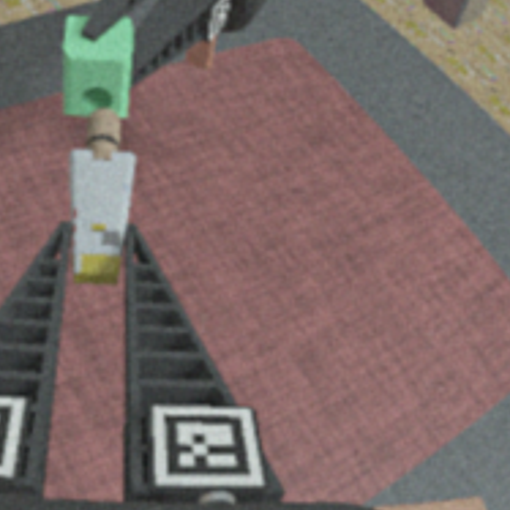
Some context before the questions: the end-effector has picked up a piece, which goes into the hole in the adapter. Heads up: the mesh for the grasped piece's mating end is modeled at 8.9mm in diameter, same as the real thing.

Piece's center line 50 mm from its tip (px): (96, 270)
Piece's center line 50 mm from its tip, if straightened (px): (96, 270)
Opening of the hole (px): (96, 99)
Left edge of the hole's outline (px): (80, 98)
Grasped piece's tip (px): (103, 119)
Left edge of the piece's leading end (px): (88, 118)
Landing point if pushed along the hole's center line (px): (104, 97)
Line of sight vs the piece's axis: 44°
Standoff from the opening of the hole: 9.1 mm
